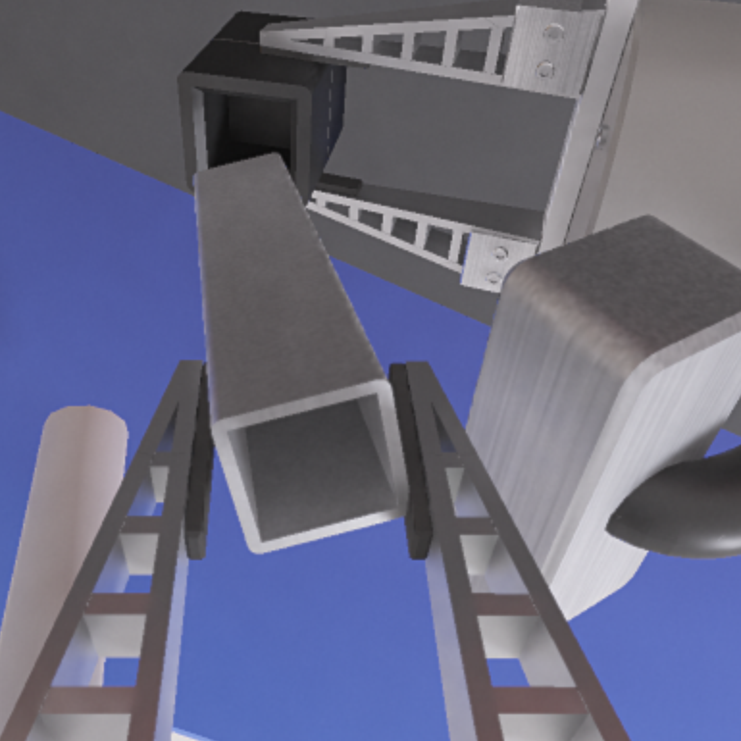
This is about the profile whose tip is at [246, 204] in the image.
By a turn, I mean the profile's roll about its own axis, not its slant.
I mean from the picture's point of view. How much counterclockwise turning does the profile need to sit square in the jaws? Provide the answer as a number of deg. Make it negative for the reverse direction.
-13
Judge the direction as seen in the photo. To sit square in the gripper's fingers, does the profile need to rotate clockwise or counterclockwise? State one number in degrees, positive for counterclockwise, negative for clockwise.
-13
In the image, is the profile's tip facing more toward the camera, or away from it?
away
